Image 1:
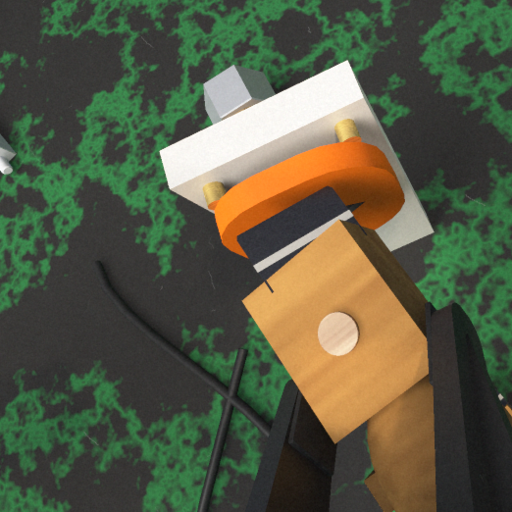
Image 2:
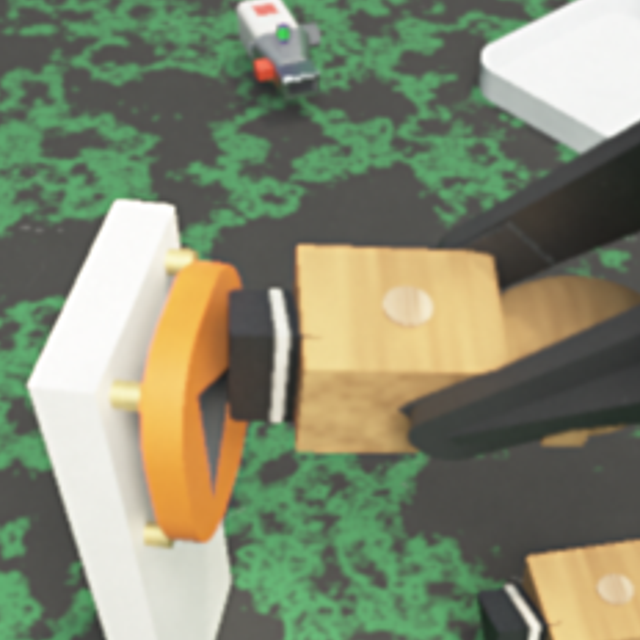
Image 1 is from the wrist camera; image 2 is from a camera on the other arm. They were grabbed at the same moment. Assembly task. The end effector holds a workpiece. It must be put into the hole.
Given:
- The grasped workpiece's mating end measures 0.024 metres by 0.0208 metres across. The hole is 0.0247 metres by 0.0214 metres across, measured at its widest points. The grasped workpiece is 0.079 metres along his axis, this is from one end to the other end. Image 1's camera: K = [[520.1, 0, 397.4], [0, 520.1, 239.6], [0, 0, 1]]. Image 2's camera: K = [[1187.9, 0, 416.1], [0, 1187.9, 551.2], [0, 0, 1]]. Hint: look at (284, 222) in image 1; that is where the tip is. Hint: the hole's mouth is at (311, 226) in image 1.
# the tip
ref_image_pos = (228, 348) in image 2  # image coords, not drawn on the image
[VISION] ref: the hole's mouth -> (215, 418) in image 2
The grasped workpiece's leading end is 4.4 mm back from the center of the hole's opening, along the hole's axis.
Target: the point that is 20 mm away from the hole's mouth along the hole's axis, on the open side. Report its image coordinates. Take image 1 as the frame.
(335, 294)
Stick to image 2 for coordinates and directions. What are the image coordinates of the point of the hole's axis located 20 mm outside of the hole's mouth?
(320, 431)
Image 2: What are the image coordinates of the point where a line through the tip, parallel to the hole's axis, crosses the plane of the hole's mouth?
(203, 346)
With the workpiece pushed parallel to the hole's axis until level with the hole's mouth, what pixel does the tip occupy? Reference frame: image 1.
(279, 205)
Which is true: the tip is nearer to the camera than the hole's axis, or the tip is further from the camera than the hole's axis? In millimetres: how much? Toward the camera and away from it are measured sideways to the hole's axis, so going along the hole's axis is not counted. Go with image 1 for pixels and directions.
nearer, 18.0 mm
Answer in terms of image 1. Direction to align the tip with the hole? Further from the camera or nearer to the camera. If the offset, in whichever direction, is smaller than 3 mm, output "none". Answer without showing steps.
further
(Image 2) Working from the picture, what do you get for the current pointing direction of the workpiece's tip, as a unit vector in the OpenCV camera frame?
[-0.98, 0.01, -0.17]
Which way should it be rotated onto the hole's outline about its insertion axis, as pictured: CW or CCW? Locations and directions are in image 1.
CW
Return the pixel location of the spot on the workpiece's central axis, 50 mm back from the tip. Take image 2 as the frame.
(506, 354)
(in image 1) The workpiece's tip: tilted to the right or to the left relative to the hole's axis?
left
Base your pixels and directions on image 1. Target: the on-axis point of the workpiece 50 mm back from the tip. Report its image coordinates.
(413, 405)
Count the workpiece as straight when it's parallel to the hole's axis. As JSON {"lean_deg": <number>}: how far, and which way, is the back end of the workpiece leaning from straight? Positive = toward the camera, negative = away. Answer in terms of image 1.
{"lean_deg": -2}
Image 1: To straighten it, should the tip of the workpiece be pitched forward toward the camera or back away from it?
The tip should be pitched back away from the camera.
